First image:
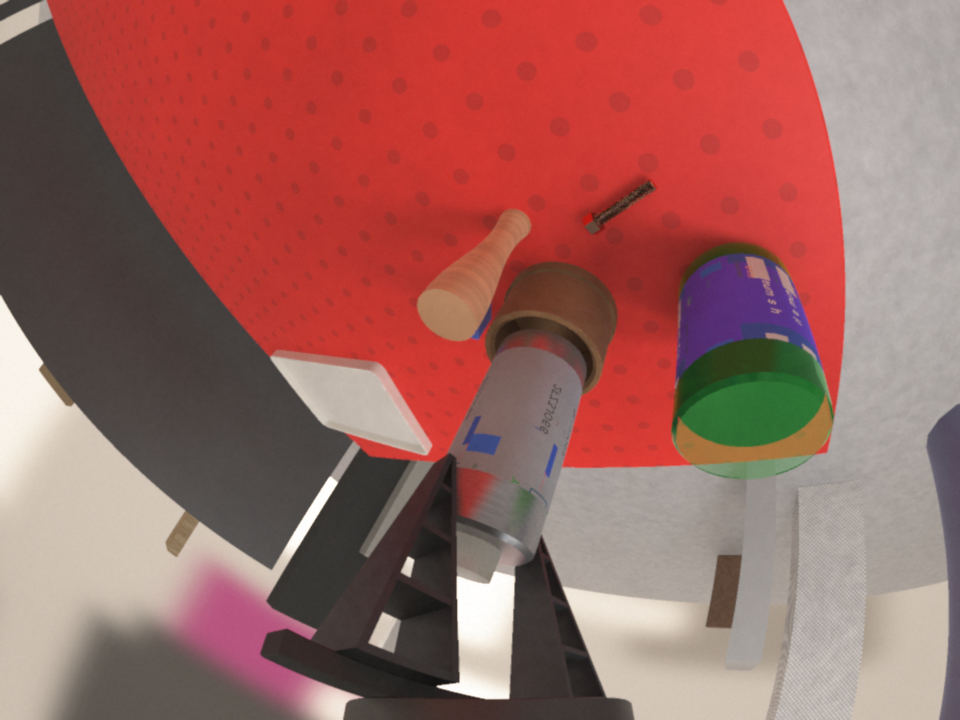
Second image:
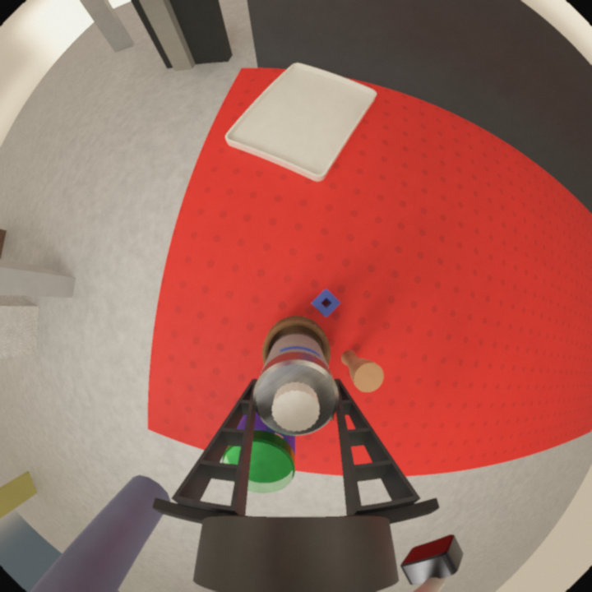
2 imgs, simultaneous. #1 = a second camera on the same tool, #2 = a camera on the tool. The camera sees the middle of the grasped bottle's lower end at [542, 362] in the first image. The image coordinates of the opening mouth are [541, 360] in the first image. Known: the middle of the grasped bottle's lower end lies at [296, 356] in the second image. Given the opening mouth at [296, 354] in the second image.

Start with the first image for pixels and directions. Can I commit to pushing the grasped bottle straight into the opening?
Yes. It's lined up and straight, so push it straight in.
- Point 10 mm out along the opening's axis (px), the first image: [535, 373]
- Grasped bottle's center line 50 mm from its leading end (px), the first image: [512, 441]
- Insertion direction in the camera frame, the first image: [0.37, -0.69, 0.62]
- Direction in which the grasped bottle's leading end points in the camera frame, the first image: [0.34, -0.68, 0.65]
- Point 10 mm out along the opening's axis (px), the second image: [296, 356]
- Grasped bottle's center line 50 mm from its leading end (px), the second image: [296, 373]
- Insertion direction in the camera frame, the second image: [0.00, 0.03, 1.00]
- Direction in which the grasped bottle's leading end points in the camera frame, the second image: [0.00, -0.01, 1.00]
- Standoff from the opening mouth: 2.1 mm
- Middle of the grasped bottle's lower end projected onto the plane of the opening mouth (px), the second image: [296, 355]
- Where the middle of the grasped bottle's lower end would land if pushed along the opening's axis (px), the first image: [543, 359]
